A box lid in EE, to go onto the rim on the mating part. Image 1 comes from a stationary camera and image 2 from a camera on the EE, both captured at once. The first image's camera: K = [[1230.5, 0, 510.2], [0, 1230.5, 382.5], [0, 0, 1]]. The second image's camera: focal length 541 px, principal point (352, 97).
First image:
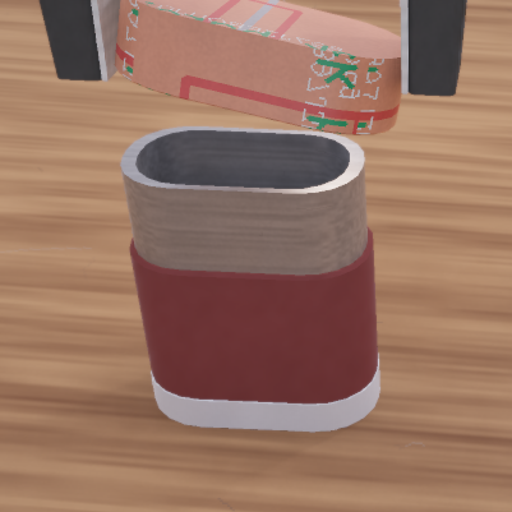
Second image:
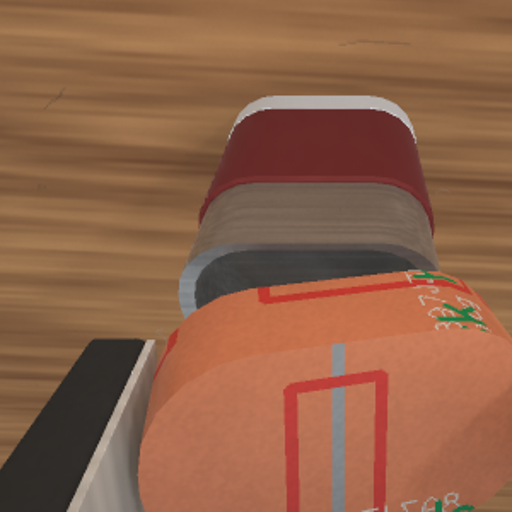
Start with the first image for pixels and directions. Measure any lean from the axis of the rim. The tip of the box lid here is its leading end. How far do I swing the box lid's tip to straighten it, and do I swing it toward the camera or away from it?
8°, away from the camera
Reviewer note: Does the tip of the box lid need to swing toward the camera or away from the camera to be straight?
The tip needs to swing 8° away from the camera.
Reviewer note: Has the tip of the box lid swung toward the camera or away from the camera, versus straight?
The tip has swung 8° toward the camera.
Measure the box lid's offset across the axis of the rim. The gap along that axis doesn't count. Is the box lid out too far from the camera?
No
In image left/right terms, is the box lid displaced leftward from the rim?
No
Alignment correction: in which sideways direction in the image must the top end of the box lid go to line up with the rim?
Left
